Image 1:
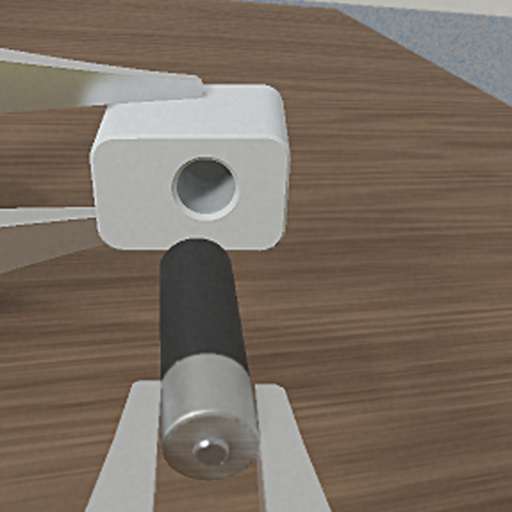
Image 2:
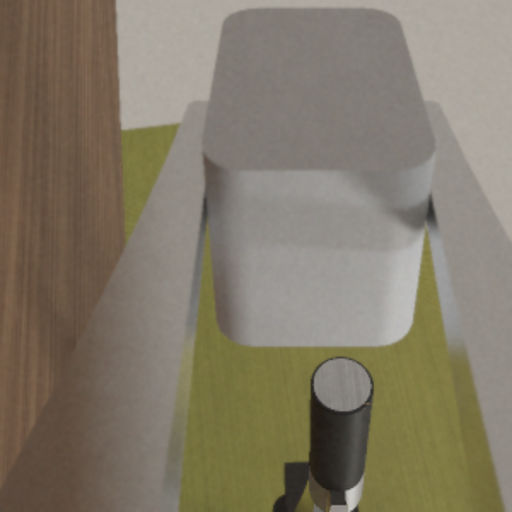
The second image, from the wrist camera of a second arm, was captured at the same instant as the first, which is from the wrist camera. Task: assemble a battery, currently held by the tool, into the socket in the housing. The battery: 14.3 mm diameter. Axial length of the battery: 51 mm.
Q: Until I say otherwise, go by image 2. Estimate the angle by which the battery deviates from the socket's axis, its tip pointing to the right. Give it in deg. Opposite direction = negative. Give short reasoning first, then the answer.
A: Tip at [342, 384]
50 mm back along its center line: [335, 487]
If it were straight, that would be at [334, 504]
The difference has a component of 0.2 px to the right
At about 3.79 px/mm, that's 0.2 / 3.79 = 0.1 mm
Its back end leans asin(0.1 / 50) = 0° that way
Answer: 0
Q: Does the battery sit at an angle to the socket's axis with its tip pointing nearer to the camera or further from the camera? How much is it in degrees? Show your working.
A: Tip at [342, 384]
50 mm back along its center line: [335, 487]
If it were straight, that would be at [334, 504]
The difference has a component of 16.5 px further from the camera
At about 3.78 px/mm, that's 16.5 / 3.78 = 4.4 mm
Its back end leans asin(4.4 / 50) = 5° that way, so its tip points nearer to the camera
Answer: nearer, 5°
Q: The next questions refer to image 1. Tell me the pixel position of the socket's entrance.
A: [205, 189]
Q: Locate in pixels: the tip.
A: [195, 269]
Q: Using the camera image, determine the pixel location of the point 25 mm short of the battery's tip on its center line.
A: [202, 345]
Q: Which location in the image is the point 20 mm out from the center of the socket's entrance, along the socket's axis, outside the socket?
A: [203, 228]
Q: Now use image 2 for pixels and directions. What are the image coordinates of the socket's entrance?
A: [321, 224]
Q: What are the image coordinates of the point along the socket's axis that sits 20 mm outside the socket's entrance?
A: [318, 297]
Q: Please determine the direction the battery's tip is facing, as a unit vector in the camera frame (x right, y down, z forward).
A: [-0.01, -0.79, -0.61]
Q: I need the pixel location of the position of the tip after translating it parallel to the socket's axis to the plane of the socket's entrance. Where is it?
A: [352, 226]
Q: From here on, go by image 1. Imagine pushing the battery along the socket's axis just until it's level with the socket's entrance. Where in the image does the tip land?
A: [203, 167]
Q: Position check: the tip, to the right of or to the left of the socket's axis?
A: left
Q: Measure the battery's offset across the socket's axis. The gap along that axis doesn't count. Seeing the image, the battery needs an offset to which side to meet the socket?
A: The right
